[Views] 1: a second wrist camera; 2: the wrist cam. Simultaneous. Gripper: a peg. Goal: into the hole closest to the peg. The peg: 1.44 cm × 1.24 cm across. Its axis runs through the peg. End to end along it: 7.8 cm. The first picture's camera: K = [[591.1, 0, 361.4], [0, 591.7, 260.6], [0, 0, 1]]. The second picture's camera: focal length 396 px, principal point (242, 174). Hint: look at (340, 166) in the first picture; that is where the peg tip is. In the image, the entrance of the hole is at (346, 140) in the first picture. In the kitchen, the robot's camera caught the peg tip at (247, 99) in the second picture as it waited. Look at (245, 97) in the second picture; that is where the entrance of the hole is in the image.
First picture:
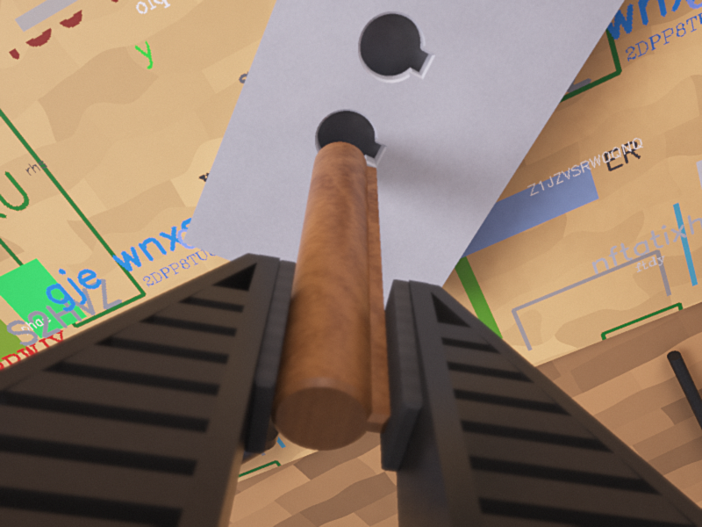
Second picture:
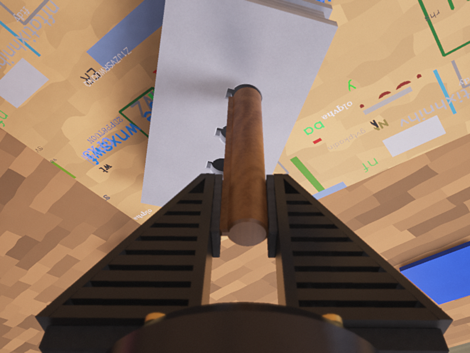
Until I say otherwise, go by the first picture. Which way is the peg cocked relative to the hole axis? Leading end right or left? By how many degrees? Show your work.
Leading end at (340, 166)
50 mm back along its center line: (331, 288)
If it were straight, that would be at (343, 272)
The difference has a component of 13.6 px left
At about 6.28 px/mm, that's 13.6 / 6.28 = 2.2 mm
Its back end leans asin(2.2 / 50) = 3° that way, so its leading end points right
Answer: Right, 3 deg
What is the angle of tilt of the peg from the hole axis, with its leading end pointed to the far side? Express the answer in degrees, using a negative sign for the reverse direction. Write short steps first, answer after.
Leading end at (340, 166)
50 mm back along its center line: (331, 288)
If it were straight, that would be at (343, 272)
The difference has a component of 15.6 px to the far side
At about 5.42 px/mm, that's 15.6 / 5.42 = 2.9 mm
Its back end leans asin(2.9 / 50) = 3° that way, so its leading end points to the near side
Answer: -3
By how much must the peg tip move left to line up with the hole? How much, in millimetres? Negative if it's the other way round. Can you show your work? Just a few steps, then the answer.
Leading end at (340, 166), hole at (346, 140)
Gap along the axis ≈ 7.1 mm
Pushed straight in, it lands at (340, 156)
Its miss has a component of 7.2 px left
Scale that way ≈ 4.14 px/mm
Offset = 7.2 / 4.14 = 1.7 mm
Answer: -1.7
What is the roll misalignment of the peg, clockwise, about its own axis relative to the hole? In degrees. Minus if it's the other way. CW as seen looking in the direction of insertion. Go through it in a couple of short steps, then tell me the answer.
Across its leading end, its midline runs from (313, 161) to (367, 171)
Matched to the hole, that would run from (315, 154) to (365, 177)
So it's rolled about 15° counterclockwise
Answer: -15
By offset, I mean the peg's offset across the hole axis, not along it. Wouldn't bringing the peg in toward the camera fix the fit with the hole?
Yes
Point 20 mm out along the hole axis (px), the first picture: (348, 169)
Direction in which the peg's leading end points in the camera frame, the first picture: [0.00, -0.53, 0.85]
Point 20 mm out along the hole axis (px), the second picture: (244, 124)
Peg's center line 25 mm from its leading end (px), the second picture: (247, 131)
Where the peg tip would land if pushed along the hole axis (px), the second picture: (247, 90)
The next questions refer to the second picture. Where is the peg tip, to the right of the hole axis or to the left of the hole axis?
Right
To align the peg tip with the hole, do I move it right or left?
Left
